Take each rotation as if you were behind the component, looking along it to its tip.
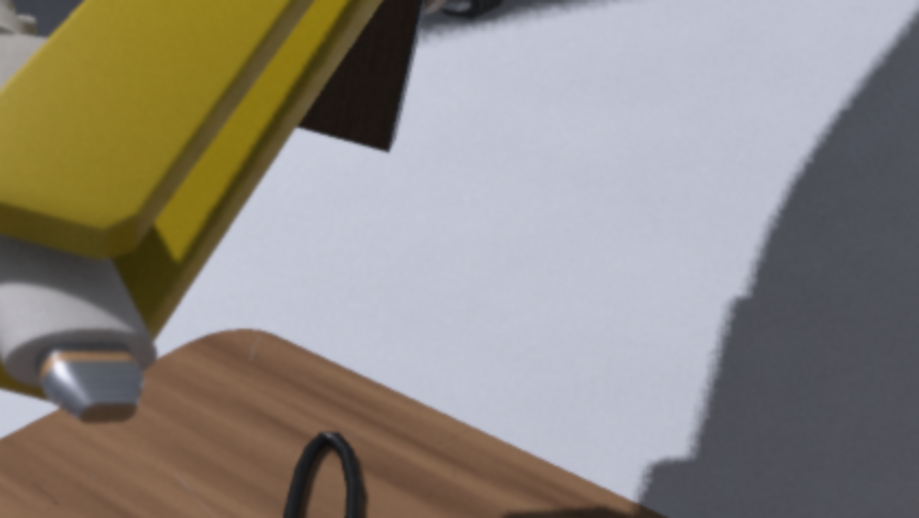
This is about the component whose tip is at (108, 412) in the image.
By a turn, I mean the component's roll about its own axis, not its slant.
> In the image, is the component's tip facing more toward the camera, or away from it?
toward

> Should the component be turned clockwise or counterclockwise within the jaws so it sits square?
clockwise
